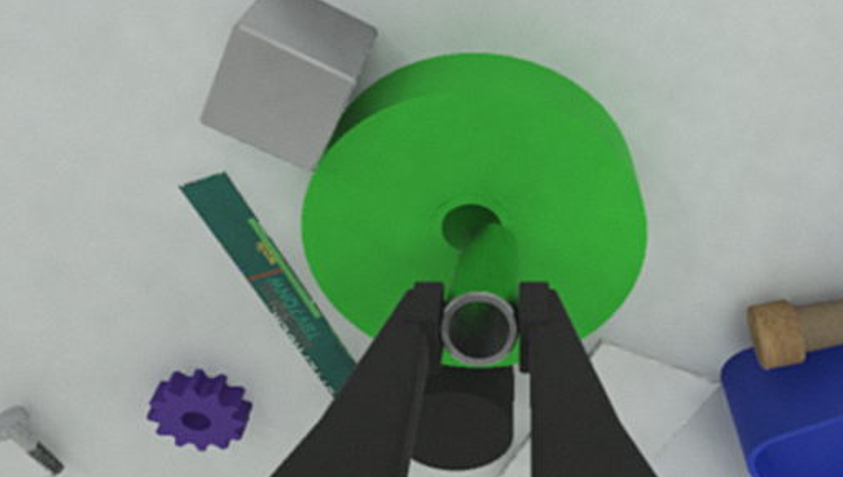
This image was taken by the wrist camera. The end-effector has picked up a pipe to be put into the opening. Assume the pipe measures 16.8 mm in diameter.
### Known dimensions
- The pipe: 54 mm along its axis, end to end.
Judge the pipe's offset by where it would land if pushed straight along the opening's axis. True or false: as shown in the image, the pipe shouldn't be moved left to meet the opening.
False

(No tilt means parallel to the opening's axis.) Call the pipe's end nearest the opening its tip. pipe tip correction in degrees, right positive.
-2

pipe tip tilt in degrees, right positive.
2

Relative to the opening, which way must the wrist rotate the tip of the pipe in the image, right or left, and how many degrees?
Left, 2 degrees

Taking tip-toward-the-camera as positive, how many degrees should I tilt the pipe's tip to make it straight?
21 degrees

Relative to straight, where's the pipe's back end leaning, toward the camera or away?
It's leaning toward the camera.
